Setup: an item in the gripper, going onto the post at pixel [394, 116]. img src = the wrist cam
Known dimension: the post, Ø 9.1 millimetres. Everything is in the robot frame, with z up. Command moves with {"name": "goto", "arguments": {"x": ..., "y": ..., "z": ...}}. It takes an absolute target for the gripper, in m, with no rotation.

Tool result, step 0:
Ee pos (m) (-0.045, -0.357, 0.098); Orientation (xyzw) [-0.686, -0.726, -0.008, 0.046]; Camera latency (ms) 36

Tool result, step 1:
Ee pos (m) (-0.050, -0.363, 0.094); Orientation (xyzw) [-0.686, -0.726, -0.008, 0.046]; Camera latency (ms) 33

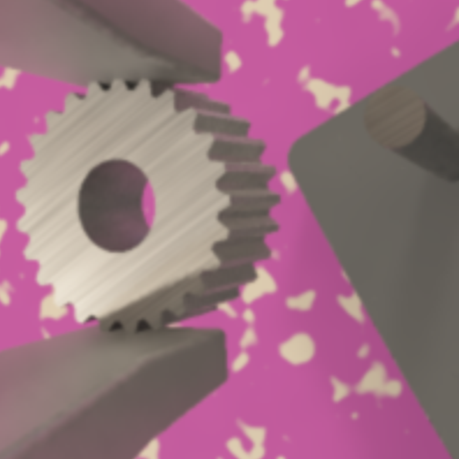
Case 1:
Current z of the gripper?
0.094
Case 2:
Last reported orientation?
[-0.686, -0.726, -0.008, 0.046]
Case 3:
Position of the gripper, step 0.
(-0.045, -0.357, 0.098)
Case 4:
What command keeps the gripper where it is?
{"name": "goto", "arguments": {"x": -0.050, "y": -0.363, "z": 0.094}}
